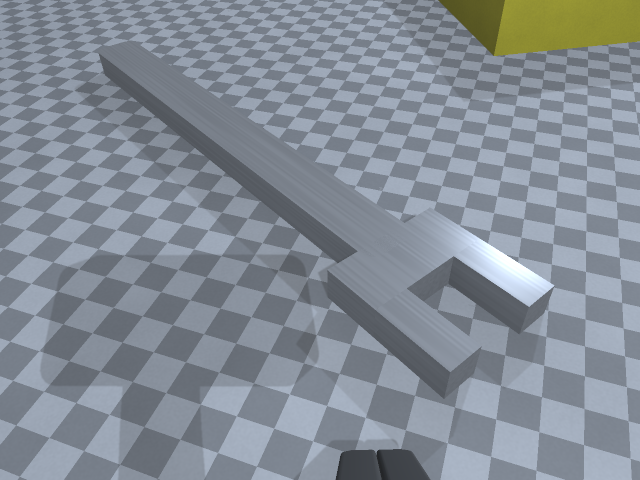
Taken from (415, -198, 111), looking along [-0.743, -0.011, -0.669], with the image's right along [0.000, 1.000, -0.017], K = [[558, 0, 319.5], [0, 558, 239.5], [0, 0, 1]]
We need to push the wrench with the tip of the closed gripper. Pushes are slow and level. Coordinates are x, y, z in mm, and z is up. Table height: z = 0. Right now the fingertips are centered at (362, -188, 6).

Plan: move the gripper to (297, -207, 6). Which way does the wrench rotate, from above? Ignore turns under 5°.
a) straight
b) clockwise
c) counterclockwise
a
